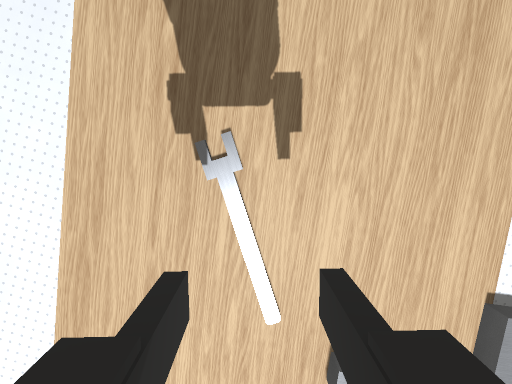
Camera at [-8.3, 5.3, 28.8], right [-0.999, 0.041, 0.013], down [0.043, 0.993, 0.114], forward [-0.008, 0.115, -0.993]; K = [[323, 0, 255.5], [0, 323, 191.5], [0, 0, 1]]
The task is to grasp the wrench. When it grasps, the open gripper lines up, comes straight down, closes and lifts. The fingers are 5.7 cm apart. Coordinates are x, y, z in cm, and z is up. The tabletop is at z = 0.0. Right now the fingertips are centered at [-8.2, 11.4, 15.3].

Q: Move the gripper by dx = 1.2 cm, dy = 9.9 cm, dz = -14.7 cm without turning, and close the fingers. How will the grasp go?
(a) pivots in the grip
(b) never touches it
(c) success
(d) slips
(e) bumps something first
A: e
